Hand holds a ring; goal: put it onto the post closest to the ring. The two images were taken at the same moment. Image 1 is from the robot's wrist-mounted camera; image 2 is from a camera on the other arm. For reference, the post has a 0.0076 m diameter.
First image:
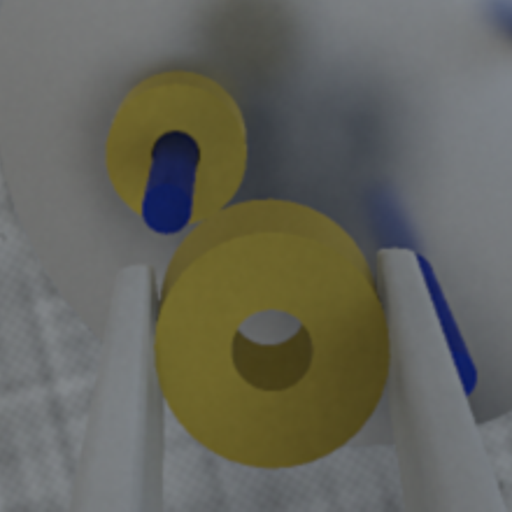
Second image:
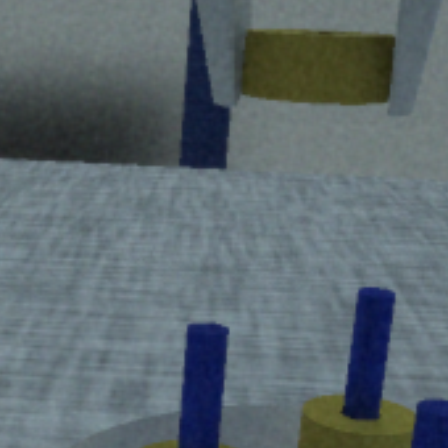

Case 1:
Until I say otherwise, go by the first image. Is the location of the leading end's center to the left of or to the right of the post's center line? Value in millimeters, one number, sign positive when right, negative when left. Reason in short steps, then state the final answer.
Leading end at (268, 307), post at (166, 209)
Gap along the axis ≈ 41.5 mm
Pushed straight on, it lands at (259, 185)
Its miss has a component of 91.6 px right
Scale that way ≈ 6.66 px/mm
Offset = 91.6 / 6.66 = 13.8 mm
Final answer: 13.8
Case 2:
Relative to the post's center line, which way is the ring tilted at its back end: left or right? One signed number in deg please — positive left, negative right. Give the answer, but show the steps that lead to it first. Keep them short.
Leading end at (268, 307)
10 mm back along its center line: (272, 349)
If it were straight, that would be at (271, 349)
The difference has a component of 0.7 px right
At about 9.6 px/mm, that's 0.7 / 9.6 = 0.1 mm
Its back end leans asin(0.1 / 10) = 1° that way, so its leading end points left
Final answer: -1
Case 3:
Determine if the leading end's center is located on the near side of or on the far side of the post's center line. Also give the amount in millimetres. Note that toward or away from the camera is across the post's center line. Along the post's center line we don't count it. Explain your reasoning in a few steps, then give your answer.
The first image: leading end at (268, 307), post at (166, 209)
The second image: leading end at (314, 97), post at (207, 328)
Let g be the gap along the axis, d the offset away from the first image's camera, and s the offset to the right in the first image
s ≈ 13.8 mm
In the first image it looks 8.4 mm out along the axis: 0.34 g + 0.94 d - 0.11 s = 8.4
In the second image it looks 40.0 mm out along the axis: 0.96 g - 0.27 d - 0.08 s = 40.0
Solving: g = 41.6 mm, d = -4.5 mm
Final answer: 4.5 mm to the near side
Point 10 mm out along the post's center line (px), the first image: (162, 234)
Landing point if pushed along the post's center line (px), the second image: (288, 333)
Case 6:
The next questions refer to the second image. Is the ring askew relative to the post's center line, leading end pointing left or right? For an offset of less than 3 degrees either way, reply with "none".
none
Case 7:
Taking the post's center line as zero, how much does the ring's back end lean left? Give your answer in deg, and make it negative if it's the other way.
0
